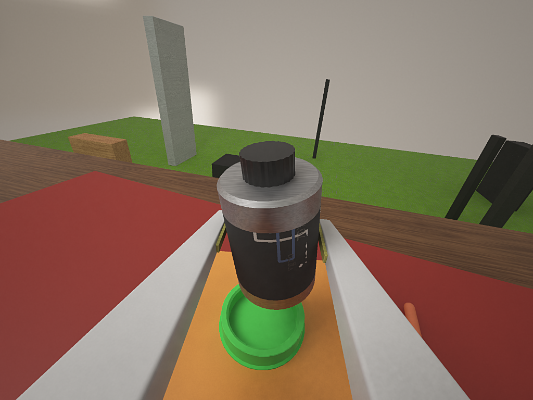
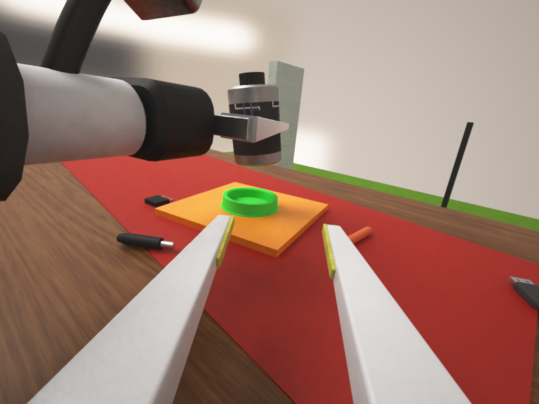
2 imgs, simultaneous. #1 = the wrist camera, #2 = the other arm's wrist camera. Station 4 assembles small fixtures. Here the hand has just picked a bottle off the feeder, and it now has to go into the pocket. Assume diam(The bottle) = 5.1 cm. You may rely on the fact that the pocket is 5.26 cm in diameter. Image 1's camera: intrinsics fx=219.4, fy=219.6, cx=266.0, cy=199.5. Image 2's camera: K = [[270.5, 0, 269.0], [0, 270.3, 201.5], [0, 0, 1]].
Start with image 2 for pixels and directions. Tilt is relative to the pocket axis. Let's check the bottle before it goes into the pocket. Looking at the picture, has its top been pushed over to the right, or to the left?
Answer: Left
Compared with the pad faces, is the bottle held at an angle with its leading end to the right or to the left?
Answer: right
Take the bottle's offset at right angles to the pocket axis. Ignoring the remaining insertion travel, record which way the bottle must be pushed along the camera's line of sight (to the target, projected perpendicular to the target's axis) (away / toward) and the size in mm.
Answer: Away, 3.2 mm
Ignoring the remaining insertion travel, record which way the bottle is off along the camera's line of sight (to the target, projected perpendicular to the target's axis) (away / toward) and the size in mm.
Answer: Toward, 3.2 mm
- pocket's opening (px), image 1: [263, 310]
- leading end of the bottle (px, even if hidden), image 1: [276, 274]
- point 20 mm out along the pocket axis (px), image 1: [264, 293]
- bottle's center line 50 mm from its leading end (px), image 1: [271, 216]
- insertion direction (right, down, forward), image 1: [-0.06, 0.86, 0.50]
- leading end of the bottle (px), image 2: [258, 161]
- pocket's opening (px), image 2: [250, 194]
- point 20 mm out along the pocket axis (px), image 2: [251, 178]
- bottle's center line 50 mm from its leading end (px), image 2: [254, 113]
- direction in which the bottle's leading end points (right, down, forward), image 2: [0.06, 0.94, 0.33]
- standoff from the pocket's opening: 39.5 mm
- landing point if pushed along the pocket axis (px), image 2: [255, 196]
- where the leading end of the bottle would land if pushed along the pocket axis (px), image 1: [272, 310]
